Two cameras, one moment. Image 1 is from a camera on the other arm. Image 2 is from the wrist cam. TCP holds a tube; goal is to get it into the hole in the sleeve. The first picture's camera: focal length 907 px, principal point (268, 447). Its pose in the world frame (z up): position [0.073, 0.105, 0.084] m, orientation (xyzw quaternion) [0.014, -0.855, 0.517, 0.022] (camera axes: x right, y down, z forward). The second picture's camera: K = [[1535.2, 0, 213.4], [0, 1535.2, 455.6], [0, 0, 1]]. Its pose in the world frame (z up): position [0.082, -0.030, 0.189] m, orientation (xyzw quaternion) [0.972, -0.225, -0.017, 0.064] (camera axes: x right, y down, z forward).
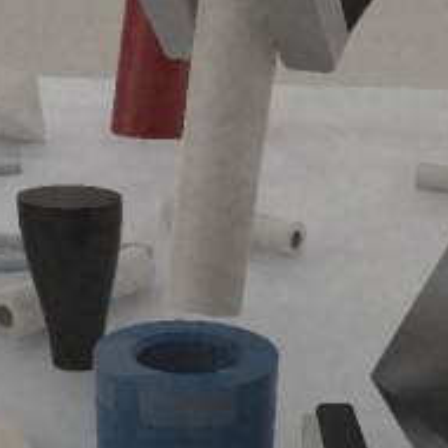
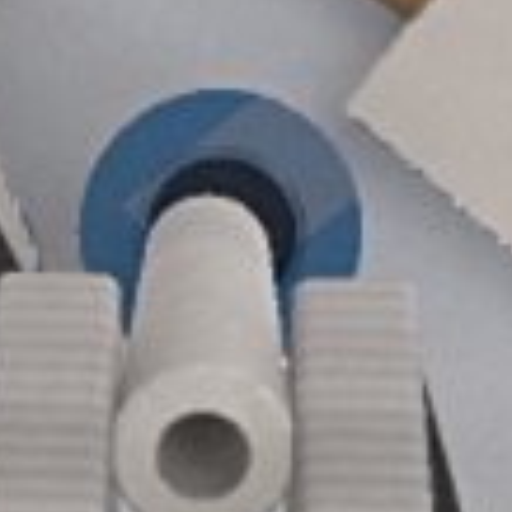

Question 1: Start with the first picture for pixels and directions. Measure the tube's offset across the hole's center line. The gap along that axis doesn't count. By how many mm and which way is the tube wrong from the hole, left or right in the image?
2.3 mm right
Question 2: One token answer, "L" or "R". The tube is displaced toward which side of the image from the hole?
R
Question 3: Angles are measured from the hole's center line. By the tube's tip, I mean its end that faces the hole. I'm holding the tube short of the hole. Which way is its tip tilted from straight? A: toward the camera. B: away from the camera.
A
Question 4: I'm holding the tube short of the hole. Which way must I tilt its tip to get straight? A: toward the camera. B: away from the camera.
B
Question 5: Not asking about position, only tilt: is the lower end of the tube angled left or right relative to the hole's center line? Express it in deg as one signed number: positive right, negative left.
-6
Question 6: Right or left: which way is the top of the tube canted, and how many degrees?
Right, 6 degrees
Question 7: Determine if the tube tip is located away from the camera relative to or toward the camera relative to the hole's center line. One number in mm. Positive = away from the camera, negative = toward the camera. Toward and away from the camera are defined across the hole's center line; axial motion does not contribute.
1.4
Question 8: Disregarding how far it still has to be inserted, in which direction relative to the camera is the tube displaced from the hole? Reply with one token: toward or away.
away
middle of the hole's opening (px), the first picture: (186, 351)
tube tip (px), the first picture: (202, 309)
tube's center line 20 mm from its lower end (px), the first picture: (219, 175)
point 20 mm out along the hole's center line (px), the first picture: (188, 223)
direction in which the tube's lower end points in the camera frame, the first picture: [-0.15, 0.95, 0.27]
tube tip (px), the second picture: (207, 257)
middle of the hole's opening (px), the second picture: (220, 233)
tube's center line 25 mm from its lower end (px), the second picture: (205, 326)
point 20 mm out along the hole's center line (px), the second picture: (220, 231)
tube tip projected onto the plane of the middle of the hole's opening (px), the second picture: (207, 257)
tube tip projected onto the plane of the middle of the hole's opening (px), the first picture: (201, 348)
